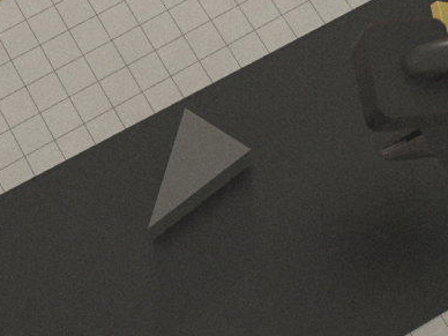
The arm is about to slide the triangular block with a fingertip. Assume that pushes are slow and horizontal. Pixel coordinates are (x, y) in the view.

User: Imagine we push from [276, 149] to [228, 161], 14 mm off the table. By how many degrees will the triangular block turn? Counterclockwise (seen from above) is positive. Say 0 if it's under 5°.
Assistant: 0
